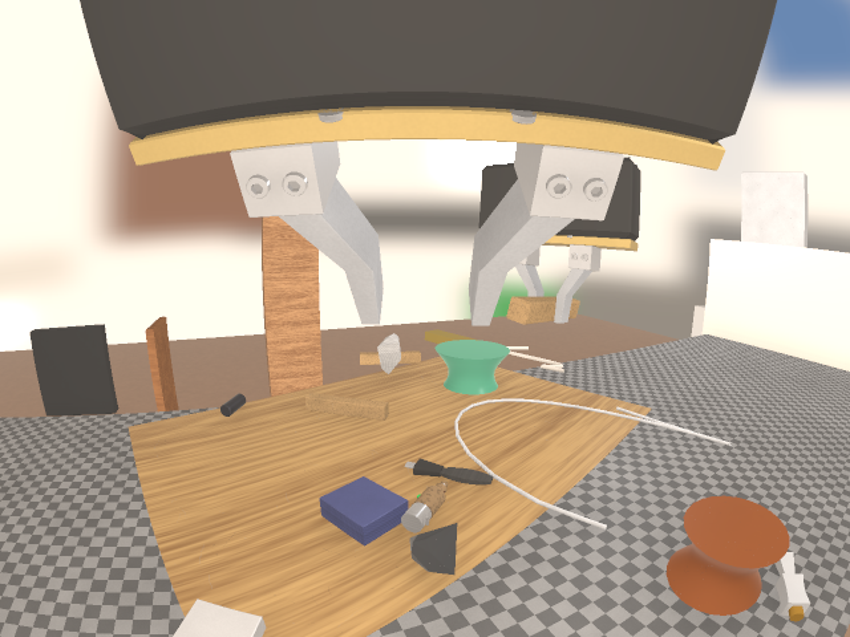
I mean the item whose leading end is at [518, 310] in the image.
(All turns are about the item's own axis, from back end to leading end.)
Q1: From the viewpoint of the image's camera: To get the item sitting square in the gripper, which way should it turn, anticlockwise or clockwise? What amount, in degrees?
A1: 10 degrees anticlockwise
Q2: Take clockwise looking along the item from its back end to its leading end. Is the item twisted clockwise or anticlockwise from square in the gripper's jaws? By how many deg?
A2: 10 degrees anticlockwise
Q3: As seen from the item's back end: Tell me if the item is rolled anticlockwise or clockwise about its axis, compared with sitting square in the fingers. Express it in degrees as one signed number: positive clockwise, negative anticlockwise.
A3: -10
